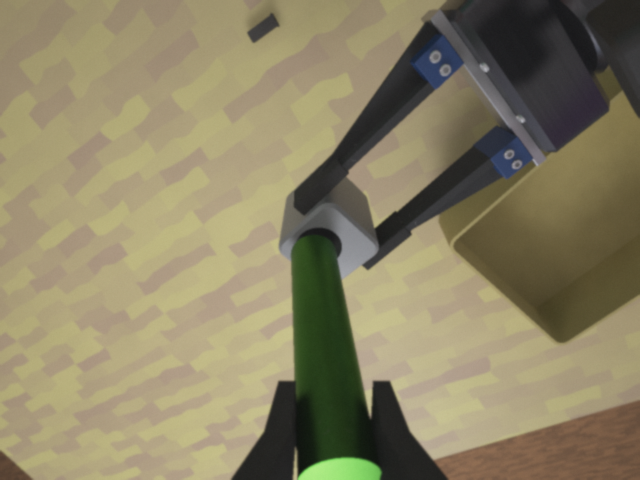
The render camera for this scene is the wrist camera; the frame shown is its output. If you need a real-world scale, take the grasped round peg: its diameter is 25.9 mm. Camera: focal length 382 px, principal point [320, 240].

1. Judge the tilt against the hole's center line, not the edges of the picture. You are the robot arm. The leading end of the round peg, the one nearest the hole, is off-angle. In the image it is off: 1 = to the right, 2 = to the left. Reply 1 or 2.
2
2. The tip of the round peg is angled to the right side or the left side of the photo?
It is angled to the left side.
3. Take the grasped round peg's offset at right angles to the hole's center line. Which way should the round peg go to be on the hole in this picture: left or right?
right
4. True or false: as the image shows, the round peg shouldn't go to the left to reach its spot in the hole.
True
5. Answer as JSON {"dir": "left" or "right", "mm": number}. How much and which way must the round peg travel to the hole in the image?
{"dir": "right", "mm": 3.1}
